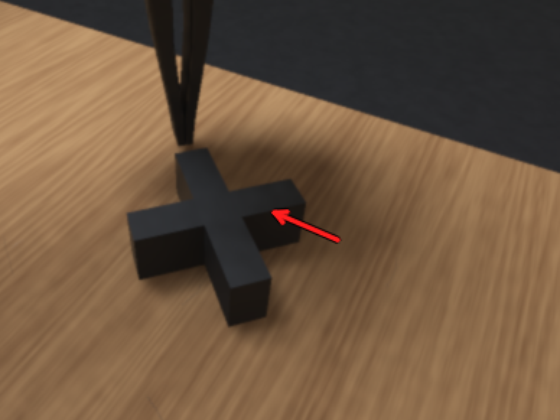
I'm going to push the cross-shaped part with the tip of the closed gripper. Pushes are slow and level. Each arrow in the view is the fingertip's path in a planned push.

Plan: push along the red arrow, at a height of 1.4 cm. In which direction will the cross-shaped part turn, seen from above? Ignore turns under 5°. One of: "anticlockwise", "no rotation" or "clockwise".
anticlockwise
